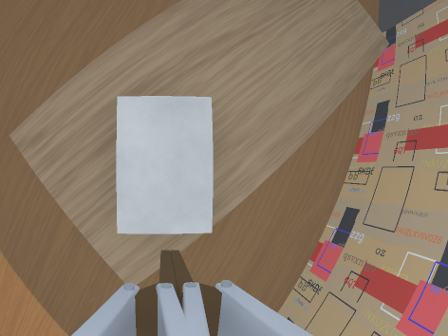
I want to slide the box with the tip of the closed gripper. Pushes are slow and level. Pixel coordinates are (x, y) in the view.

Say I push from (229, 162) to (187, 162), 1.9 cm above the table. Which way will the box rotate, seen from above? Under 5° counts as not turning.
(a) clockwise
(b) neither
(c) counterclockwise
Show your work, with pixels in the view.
In the view, it goes mostly left.
The center of mass is at (164, 165).
The push's line passes through the center of mass.
Pushing left, through the center of mass, slides it with almost no turn.
Answer: b
